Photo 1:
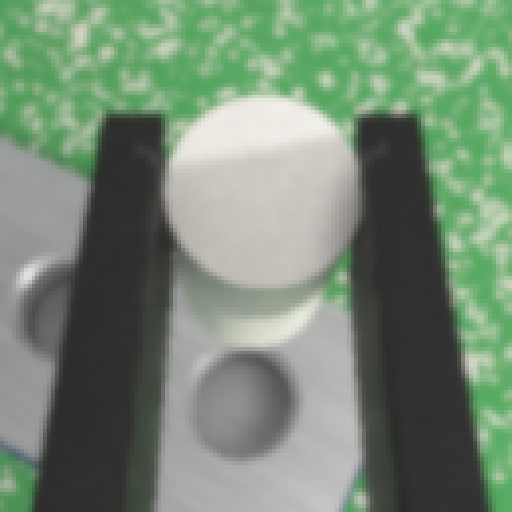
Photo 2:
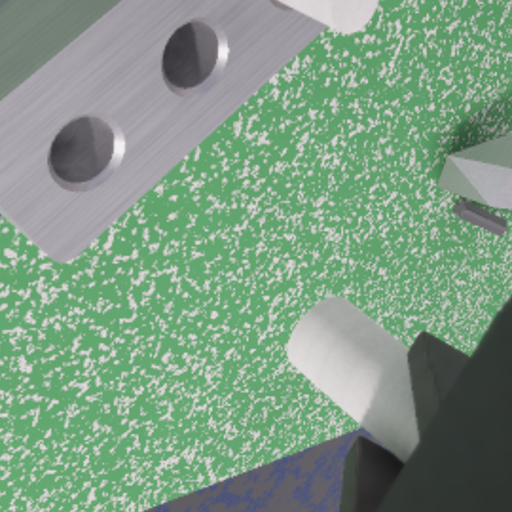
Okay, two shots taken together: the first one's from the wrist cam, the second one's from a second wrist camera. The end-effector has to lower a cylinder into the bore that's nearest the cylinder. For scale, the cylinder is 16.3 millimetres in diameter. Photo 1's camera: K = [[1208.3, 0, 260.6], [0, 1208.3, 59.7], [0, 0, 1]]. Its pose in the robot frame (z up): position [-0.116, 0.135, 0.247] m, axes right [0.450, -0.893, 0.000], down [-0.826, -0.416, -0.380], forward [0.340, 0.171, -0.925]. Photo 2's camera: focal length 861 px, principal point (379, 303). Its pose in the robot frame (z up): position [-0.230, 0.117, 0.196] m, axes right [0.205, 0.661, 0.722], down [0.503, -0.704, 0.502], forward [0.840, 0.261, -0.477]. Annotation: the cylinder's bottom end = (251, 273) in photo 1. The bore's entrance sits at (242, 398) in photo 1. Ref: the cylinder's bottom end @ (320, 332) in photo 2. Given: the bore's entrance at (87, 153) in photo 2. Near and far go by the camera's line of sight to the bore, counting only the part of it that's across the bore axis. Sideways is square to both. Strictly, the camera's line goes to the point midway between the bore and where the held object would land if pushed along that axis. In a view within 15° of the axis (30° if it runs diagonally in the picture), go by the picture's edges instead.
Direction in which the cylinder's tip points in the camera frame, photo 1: [-0.04, 0.34, 0.94]
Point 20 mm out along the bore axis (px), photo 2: (138, 191)
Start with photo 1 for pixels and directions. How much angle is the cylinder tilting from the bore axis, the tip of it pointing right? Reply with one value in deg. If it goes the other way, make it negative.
-2
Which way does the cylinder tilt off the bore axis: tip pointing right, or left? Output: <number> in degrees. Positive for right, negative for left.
-2
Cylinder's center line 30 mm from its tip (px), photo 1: (260, 213)
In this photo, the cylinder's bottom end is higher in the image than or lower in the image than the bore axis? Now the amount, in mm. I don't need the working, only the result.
Higher, 4.9 mm
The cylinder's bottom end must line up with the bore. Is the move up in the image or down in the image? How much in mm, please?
Down, 4.9 mm
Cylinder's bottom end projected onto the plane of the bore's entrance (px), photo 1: (254, 369)
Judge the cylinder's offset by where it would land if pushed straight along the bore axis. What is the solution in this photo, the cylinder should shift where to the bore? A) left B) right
A
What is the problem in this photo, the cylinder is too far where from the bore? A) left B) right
B
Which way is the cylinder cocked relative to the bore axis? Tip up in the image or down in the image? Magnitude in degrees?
Up, 2°
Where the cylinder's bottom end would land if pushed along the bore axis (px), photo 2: (99, 166)
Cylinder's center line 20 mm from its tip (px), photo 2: (392, 392)
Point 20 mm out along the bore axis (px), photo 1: (240, 383)
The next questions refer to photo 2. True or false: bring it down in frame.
False
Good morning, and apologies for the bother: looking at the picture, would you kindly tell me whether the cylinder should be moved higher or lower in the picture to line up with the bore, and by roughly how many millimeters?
Higher, by 0.8 mm
